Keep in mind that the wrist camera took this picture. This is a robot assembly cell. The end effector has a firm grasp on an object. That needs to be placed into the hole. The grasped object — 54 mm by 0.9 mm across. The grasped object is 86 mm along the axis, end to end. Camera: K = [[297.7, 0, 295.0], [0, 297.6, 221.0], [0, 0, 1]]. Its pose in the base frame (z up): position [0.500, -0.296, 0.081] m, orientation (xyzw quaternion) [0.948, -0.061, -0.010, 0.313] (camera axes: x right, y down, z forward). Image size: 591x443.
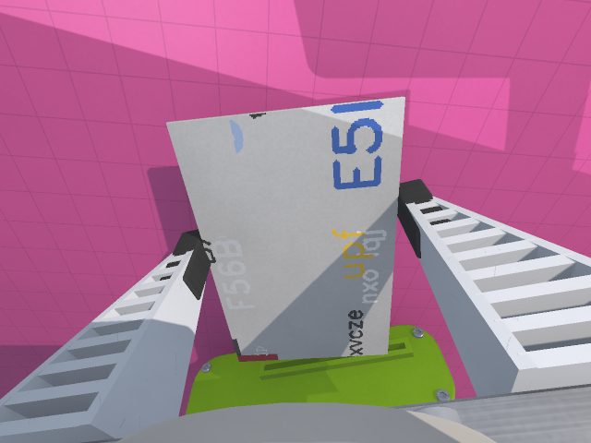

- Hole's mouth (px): (332, 357)
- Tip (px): (312, 357)
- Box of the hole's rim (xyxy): [264, 342, 406, 370]
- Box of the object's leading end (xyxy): [242, 352, 383, 362]
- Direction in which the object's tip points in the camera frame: [0.10, 0.87, 0.48]
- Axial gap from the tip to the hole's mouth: 8.4 mm
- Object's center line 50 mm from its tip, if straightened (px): (269, 262)
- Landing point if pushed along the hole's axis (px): (317, 368)

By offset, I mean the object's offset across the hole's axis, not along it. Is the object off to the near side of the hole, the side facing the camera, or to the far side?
near

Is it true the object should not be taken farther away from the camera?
No

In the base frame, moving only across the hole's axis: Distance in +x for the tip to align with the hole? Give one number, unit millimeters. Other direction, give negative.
6.3

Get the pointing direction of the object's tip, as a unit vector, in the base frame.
[-0.02, -0.99, 0.13]

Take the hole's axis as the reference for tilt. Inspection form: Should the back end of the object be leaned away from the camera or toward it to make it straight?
The back end should be leaned 5° toward the camera.

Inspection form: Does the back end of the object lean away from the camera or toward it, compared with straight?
The back end leans 5° away from the camera.

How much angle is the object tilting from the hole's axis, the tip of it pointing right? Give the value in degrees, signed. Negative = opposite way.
-11

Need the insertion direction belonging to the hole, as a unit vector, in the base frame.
[0.14, -0.99, 0.00]

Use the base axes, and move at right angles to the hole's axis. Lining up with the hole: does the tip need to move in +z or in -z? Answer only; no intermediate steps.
-z

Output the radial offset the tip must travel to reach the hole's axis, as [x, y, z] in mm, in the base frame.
[6.3, 0.9, -3.6]
